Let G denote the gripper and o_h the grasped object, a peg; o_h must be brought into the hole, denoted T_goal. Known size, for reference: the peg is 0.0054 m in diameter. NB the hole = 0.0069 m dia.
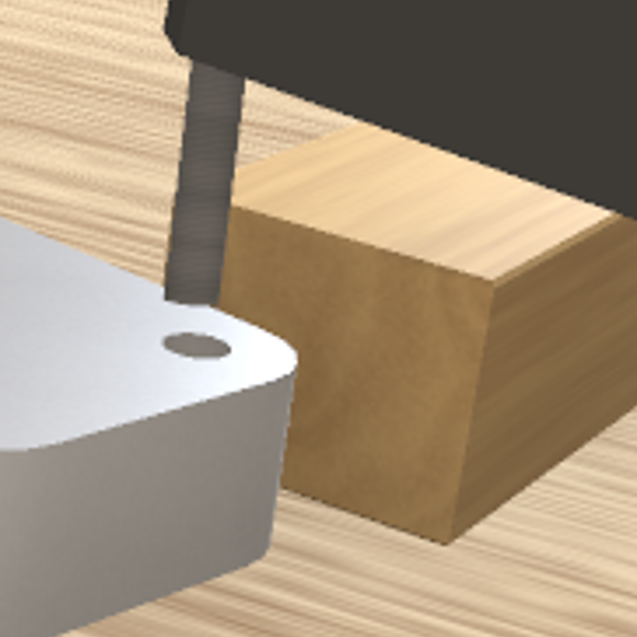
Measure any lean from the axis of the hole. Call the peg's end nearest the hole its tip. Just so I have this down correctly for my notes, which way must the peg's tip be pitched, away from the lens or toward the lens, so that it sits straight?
Away

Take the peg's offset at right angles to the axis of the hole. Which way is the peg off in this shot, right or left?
It's off to the left.

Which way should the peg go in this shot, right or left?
It should go right.

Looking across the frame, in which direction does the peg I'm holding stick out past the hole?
To the left.

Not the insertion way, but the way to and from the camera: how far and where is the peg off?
2.1 mm too close to the camera

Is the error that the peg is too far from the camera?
No
